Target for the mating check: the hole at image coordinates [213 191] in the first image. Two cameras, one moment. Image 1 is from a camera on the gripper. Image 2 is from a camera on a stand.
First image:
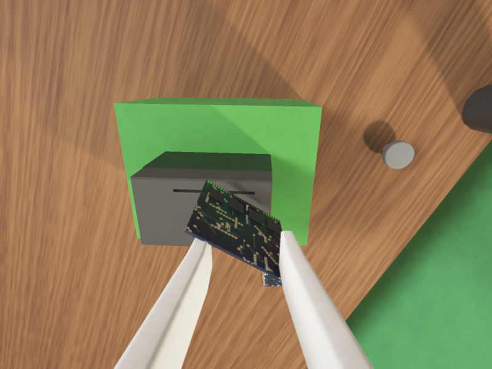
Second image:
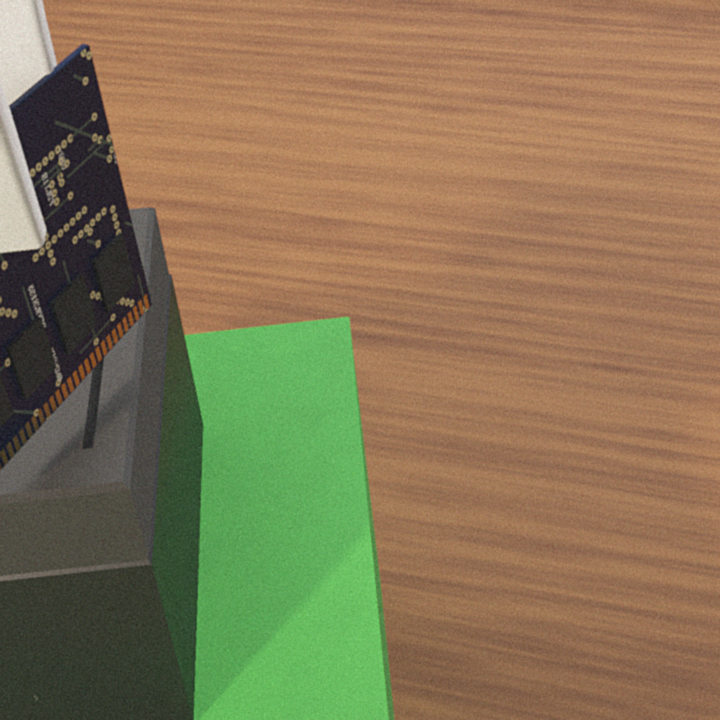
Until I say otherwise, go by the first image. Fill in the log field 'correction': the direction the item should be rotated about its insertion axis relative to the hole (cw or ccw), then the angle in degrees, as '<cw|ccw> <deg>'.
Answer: ccw 31

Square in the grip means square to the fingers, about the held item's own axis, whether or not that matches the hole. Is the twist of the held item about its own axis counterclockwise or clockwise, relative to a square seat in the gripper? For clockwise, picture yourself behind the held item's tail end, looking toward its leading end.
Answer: Clockwise

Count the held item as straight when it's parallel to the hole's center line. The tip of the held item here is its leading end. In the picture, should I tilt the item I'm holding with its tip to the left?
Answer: No

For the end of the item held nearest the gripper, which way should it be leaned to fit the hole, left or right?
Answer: left
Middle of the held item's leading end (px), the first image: (243, 201)
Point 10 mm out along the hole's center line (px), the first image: (211, 197)
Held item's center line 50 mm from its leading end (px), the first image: (242, 242)
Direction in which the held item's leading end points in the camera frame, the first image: [-0.01, -0.37, 0.93]
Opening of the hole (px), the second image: (99, 357)
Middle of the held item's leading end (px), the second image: (69, 392)
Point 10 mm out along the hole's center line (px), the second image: (89, 321)
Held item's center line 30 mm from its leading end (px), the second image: (34, 278)
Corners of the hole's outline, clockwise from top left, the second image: (104, 280), (113, 279), (93, 447), (82, 448)
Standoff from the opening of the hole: 9.5 mm
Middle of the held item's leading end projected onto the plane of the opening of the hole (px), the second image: (79, 426)
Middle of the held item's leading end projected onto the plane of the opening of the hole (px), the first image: (244, 195)
